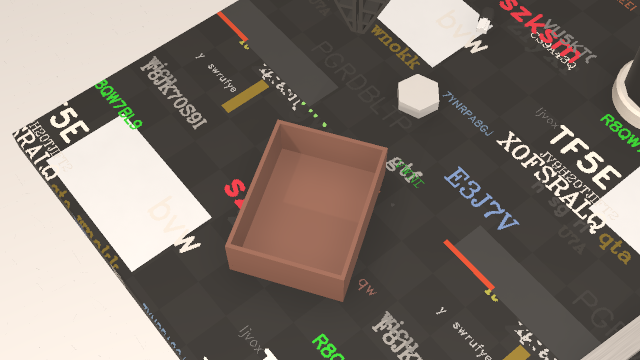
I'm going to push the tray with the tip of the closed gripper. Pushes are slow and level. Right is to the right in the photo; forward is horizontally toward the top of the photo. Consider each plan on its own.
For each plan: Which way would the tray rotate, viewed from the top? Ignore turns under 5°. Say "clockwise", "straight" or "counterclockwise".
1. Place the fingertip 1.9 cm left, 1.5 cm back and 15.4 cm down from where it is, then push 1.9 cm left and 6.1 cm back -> straight
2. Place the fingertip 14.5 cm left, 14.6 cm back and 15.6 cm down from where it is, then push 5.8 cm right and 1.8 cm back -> counterclockwise
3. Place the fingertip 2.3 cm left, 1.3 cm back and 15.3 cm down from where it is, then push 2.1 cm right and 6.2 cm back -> clockwise
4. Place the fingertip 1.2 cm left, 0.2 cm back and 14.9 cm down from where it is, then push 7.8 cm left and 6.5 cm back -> counterclockwise
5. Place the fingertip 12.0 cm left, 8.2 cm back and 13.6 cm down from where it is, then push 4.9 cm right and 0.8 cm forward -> clockwise
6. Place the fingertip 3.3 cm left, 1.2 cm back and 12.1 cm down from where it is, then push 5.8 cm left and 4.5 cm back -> counterclockwise
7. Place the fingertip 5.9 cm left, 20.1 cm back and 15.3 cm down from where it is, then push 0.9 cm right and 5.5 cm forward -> straight
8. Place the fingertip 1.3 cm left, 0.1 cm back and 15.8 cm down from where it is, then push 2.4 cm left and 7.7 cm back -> straight
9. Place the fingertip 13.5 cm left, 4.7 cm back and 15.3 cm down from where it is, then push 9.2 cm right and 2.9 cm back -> clockwise
